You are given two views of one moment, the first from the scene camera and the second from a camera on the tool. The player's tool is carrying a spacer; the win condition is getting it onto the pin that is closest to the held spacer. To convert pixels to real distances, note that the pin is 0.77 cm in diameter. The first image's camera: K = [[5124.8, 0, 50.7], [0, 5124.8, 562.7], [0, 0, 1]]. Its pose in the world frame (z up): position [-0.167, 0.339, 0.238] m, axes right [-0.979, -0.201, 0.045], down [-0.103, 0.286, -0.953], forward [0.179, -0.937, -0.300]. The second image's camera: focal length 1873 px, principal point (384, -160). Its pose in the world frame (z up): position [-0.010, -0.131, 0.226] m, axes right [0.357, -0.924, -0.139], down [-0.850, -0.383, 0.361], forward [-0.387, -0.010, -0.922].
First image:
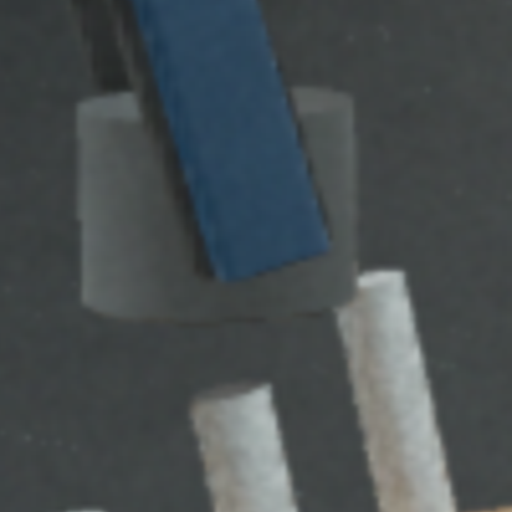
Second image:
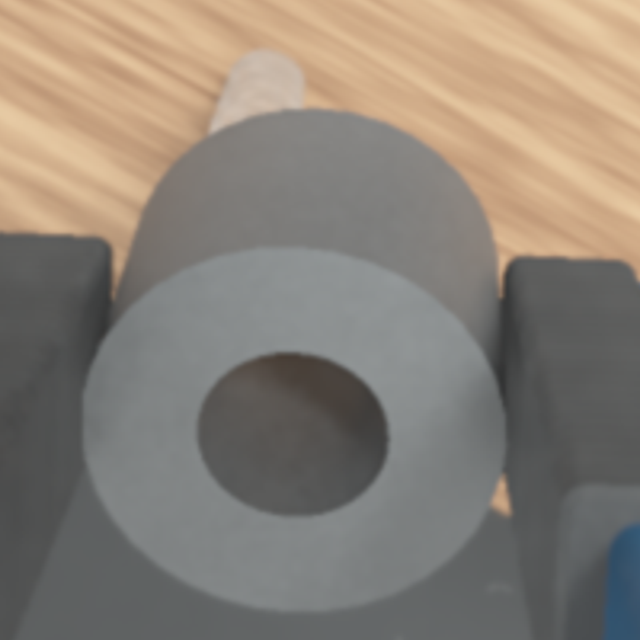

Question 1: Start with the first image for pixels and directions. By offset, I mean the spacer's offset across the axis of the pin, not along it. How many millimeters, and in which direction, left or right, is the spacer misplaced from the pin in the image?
1.2 mm, right

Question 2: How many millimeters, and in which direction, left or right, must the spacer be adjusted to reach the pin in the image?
1.2 mm, left

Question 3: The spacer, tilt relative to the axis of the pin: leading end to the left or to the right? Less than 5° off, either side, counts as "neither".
left

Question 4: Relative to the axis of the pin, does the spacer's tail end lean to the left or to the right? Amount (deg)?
11° right

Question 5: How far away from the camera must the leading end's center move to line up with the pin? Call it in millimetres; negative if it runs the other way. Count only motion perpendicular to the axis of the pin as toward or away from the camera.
-6.6
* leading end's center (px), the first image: (220, 301)
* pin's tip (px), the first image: (228, 391)
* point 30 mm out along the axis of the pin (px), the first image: (159, 90)
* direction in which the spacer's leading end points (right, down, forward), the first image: [0.03, 0.98, 0.21]
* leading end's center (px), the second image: (315, 273)
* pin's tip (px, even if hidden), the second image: (236, 208)
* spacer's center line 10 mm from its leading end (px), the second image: (304, 350)
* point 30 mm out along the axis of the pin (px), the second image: (199, 364)
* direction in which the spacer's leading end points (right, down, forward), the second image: [0.04, -0.31, 0.95]
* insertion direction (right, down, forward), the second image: [0.00, -0.12, 0.99]
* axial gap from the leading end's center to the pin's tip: 7.7 mm
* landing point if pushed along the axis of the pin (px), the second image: (318, 237)
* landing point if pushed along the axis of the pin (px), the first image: (237, 377)

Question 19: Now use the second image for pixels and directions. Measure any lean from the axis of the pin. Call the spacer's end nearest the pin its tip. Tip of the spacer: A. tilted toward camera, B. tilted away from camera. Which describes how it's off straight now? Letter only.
A

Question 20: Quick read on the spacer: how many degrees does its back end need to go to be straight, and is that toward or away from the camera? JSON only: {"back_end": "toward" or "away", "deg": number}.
{"back_end": "toward", "deg": 11}
